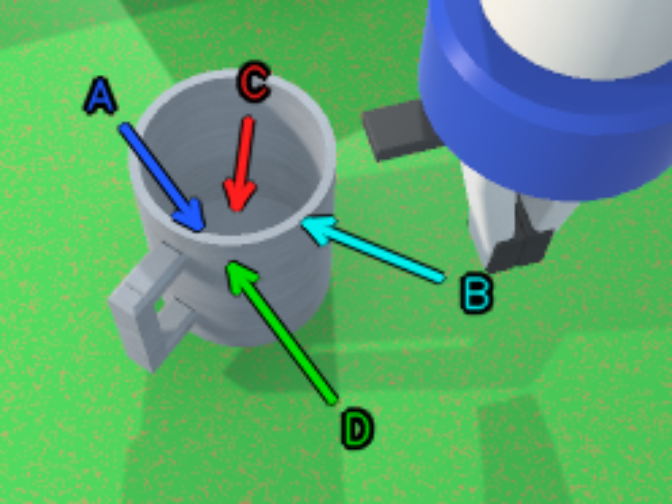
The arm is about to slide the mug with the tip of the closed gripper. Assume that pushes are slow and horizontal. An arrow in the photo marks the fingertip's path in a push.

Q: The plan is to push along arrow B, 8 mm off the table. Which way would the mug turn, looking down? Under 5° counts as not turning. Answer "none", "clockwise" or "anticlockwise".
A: anticlockwise
